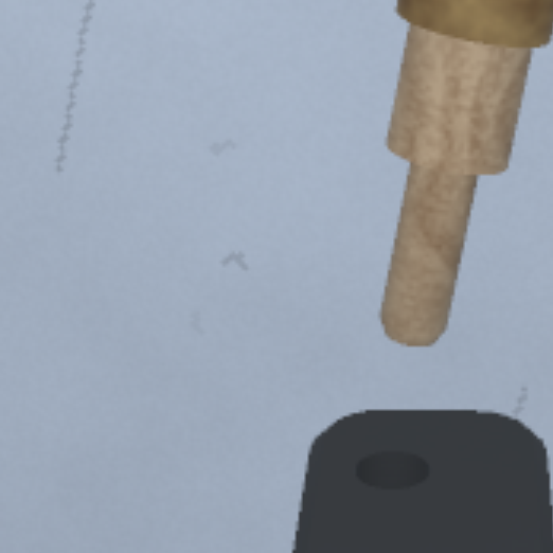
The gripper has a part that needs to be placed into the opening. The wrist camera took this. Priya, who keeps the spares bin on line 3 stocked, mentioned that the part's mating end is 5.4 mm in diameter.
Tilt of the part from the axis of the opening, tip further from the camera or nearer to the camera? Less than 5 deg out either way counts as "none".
none

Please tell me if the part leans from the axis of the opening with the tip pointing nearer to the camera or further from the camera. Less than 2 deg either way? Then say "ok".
Nearer

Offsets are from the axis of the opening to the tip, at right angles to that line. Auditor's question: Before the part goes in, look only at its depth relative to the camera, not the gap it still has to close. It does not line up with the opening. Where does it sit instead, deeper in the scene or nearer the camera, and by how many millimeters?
Deeper in the scene, 1 mm

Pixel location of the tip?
(410, 336)

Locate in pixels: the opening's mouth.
(392, 469)

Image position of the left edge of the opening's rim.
(354, 470)

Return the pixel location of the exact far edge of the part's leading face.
(410, 326)

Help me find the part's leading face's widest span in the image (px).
51 px

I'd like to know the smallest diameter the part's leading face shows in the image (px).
19 px

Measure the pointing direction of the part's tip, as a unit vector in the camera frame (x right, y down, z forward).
[-0.20, 0.96, 0.20]

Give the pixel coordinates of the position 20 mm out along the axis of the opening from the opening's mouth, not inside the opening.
(395, 237)

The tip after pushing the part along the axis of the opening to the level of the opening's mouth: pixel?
(408, 461)

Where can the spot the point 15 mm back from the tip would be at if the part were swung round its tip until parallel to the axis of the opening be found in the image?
(412, 158)

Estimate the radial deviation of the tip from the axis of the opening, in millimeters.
2 mm
